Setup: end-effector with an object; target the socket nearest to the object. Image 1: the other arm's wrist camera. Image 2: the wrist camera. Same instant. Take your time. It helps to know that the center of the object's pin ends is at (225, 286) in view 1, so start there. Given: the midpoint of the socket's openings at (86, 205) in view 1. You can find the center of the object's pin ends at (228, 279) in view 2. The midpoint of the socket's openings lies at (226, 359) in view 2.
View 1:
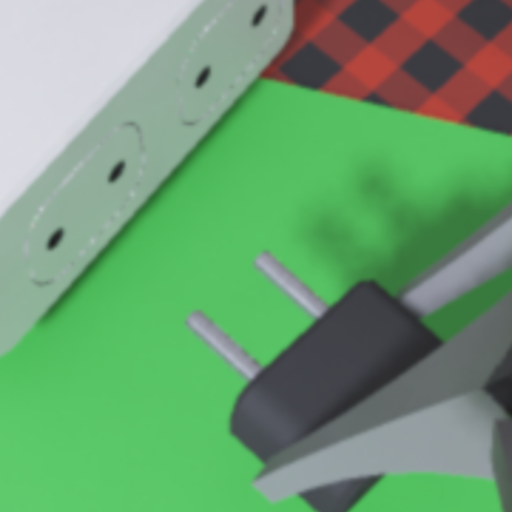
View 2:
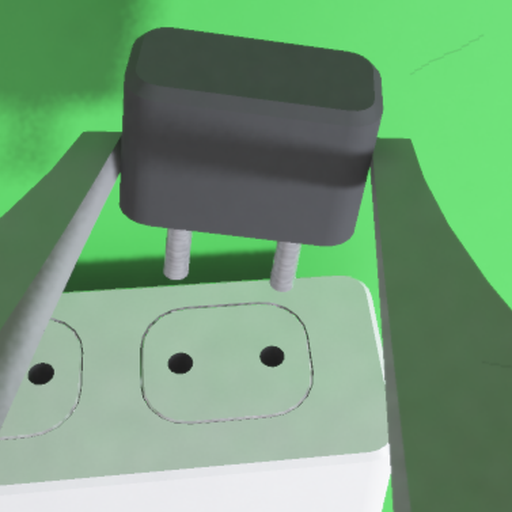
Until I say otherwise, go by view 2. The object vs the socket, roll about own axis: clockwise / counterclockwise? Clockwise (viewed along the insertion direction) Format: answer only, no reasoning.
clockwise
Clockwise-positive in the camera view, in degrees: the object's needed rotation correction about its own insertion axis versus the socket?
-9°
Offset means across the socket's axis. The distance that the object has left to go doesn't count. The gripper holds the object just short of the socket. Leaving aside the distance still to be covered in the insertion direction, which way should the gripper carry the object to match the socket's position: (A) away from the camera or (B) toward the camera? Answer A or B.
A
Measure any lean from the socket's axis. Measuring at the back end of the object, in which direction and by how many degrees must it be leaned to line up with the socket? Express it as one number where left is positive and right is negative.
+6°
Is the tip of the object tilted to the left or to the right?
The tip is tilted to the left.
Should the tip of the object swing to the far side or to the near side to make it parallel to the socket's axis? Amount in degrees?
6 degrees to the far side
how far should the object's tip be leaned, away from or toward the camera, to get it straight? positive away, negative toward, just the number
+6°
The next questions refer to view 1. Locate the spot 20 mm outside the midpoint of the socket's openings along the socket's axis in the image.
(166, 259)
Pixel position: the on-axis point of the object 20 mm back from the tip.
(302, 356)
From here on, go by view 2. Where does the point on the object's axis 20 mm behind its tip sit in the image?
(240, 195)
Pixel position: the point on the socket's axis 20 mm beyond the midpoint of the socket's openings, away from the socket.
(226, 301)
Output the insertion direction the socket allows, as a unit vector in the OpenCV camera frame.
[-0.07, 0.71, 0.70]
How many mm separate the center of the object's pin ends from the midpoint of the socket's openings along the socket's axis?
35 mm
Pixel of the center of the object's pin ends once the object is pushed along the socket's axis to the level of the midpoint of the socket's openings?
(228, 384)
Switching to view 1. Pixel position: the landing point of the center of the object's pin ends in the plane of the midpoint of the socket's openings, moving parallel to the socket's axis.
(82, 189)
